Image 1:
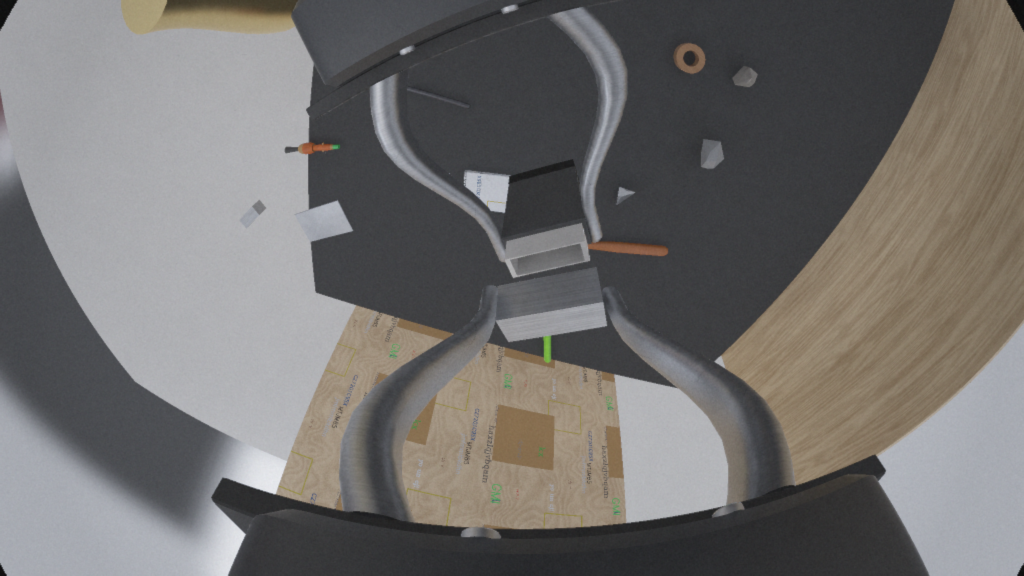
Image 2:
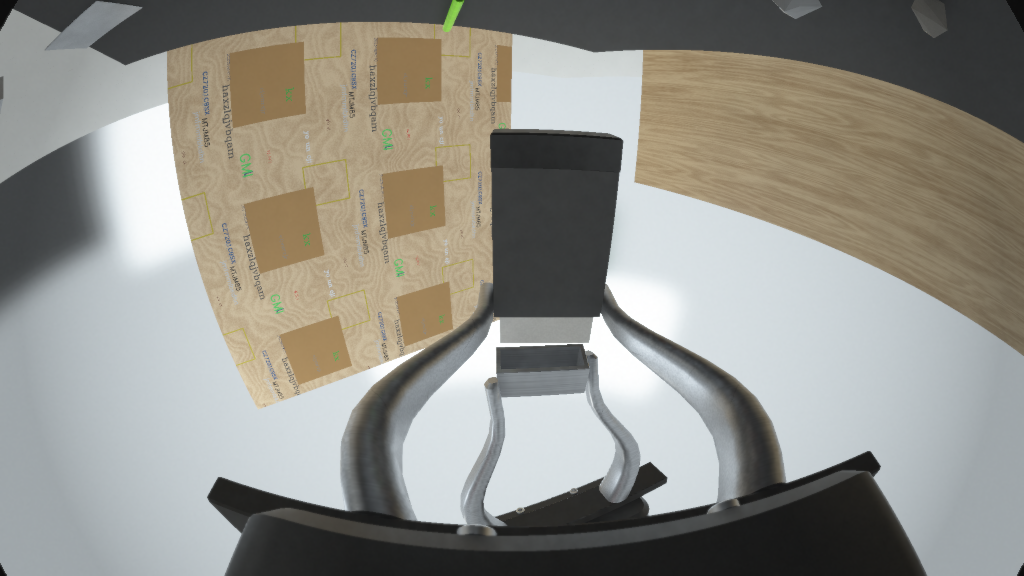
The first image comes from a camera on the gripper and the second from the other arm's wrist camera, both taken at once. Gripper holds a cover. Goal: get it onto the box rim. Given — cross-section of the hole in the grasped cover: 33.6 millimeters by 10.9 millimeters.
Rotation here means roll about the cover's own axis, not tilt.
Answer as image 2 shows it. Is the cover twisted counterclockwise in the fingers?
no
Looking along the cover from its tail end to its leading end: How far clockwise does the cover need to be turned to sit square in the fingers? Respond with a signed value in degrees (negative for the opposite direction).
17
